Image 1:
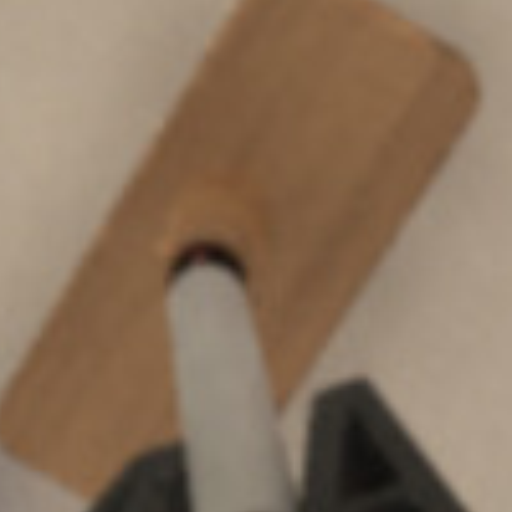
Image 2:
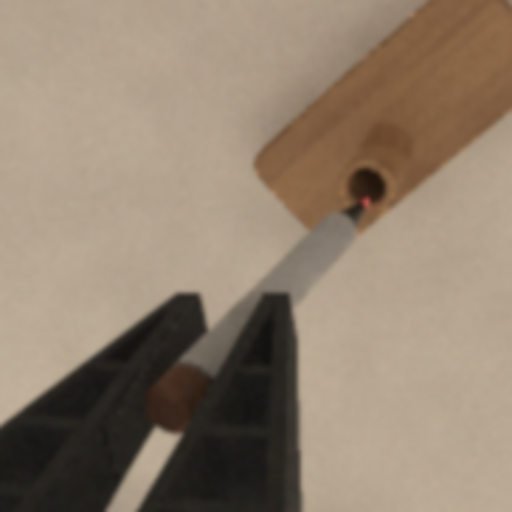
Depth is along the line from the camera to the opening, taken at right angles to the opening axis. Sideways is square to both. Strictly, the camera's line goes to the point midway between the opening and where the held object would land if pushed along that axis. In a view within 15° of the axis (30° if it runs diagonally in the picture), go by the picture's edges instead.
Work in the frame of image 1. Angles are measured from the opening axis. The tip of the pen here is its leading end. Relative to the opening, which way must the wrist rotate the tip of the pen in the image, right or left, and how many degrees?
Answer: Right, 7 degrees
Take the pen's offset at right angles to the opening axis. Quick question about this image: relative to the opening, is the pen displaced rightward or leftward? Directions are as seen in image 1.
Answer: It's displaced leftward.
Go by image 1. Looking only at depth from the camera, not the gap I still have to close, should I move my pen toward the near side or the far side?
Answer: Toward the far side.
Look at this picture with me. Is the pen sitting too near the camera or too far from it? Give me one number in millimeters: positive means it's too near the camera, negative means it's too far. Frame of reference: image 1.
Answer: +2.4 mm
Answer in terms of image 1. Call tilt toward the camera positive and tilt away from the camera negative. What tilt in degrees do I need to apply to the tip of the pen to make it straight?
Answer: +3°
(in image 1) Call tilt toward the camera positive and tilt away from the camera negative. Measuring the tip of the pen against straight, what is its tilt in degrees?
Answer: -3°
